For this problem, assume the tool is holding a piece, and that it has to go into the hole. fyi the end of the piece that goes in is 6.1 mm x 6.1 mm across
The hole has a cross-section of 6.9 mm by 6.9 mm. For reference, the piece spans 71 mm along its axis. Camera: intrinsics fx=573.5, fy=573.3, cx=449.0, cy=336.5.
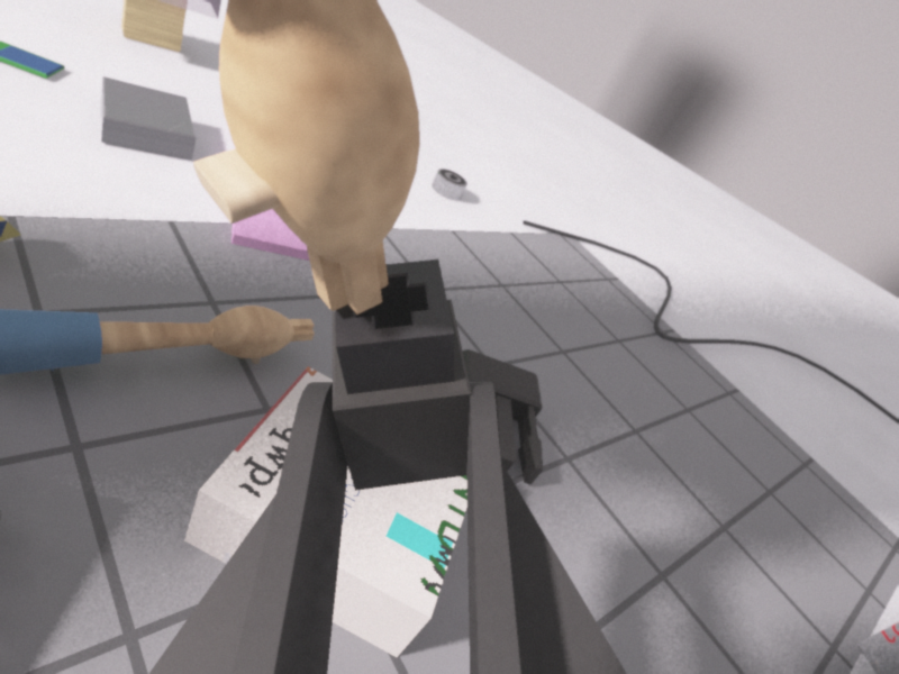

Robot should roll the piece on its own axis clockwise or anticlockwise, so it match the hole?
clockwise

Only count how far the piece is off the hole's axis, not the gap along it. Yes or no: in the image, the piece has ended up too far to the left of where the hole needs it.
Yes

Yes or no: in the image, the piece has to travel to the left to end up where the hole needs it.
No
